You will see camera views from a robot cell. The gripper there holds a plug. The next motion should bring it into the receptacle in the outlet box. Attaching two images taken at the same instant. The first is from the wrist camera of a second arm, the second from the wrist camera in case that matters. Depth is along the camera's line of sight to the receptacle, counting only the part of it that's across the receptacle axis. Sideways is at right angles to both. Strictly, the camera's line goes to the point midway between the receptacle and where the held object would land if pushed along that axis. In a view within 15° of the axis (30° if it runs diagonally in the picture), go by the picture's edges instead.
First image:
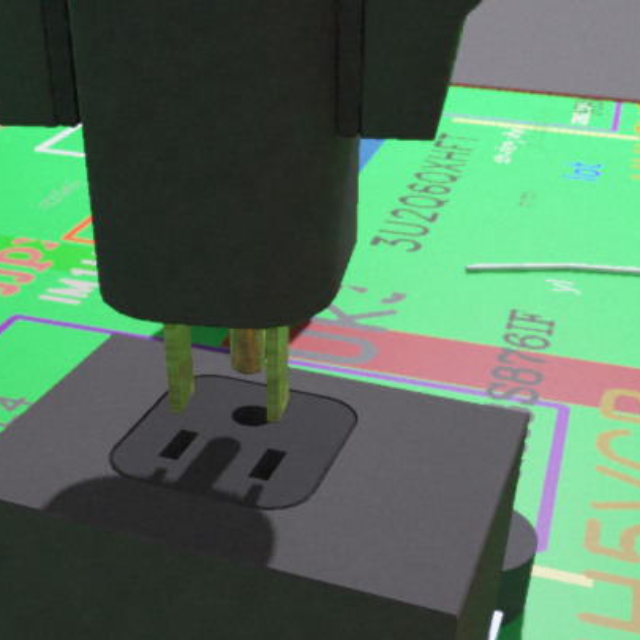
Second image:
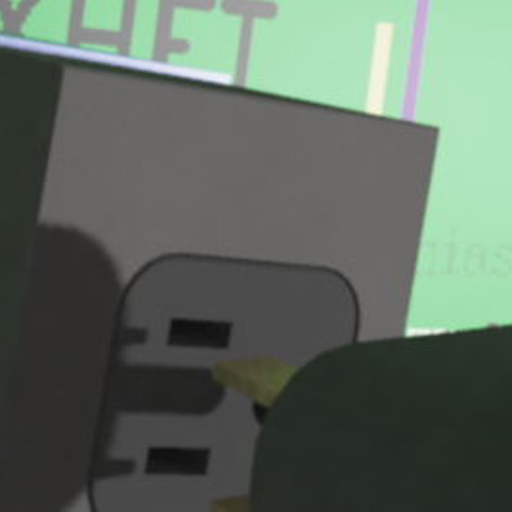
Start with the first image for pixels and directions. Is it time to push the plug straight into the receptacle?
Not yet. Tilt the plug's back end 3° right, pivoting on its tip. Twist it 9° clockwise, as seen from its back end. Then guide it straight in.
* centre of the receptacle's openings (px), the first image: (237, 435)
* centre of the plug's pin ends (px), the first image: (238, 388)
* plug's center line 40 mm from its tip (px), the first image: (227, 78)
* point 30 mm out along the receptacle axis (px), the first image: (240, 223)
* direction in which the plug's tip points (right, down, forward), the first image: [0.03, 0.84, 0.54]
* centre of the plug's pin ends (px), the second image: (281, 427)
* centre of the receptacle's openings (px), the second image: (230, 399)
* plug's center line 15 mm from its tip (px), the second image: (402, 491)
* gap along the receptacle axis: 7.1 mm
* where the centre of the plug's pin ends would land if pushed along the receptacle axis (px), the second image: (233, 399)
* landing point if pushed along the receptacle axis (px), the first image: (238, 434)
